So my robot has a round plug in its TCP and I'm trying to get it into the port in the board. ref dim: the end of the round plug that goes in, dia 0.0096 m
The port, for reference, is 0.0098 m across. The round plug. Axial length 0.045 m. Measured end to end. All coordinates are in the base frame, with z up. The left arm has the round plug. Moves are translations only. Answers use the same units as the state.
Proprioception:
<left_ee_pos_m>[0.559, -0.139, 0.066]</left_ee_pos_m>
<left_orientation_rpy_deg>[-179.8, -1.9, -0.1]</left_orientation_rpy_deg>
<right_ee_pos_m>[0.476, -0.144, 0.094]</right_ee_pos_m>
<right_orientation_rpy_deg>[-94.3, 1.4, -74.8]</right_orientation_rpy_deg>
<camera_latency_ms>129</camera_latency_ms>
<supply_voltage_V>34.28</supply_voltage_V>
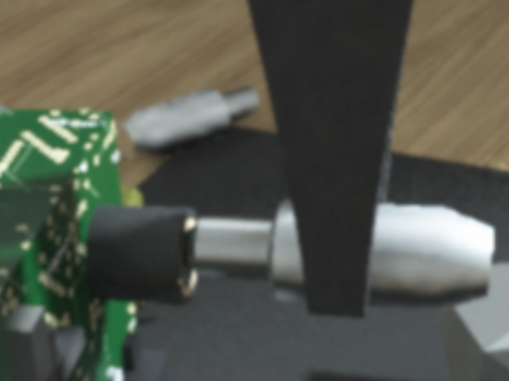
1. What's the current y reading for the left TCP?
-0.139
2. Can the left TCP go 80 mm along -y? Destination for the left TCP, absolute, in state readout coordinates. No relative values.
[0.559, -0.219, 0.066]
